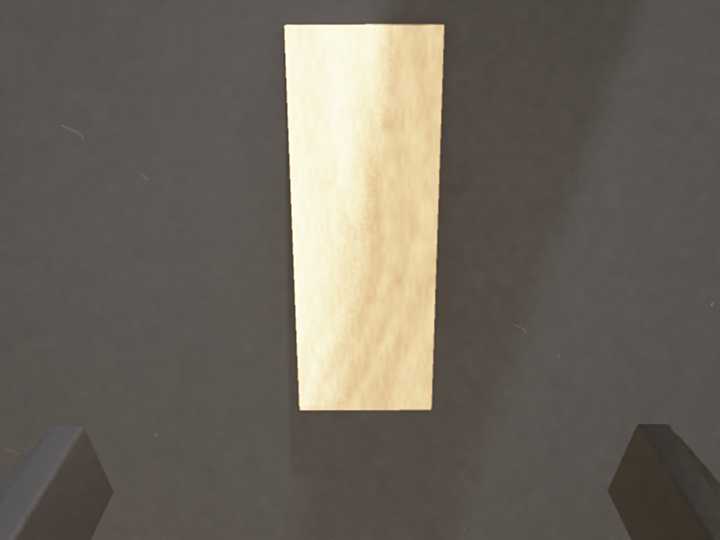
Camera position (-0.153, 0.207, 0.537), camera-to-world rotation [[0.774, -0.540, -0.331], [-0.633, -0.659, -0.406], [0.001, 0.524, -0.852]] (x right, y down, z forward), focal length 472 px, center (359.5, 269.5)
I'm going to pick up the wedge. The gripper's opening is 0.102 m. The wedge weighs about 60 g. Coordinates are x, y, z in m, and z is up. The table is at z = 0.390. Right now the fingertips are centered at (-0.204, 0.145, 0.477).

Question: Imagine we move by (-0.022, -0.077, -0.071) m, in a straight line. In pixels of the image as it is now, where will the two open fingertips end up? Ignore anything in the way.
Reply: (312, 423) and (563, 422)

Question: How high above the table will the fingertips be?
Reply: 0.016 m

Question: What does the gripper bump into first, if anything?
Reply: Nothing

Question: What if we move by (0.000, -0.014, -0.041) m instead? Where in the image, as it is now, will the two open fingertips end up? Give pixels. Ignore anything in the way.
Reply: (212, 358) and (573, 358)

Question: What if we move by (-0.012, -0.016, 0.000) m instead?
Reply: (130, 519) and (595, 518)

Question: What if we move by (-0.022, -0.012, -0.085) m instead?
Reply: (199, 301) and (470, 301)

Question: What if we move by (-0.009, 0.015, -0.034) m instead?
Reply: (91, 330) and (497, 329)

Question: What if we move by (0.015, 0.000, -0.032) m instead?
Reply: (199, 320) and (617, 319)

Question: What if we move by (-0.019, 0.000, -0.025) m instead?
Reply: (100, 404) and (500, 404)
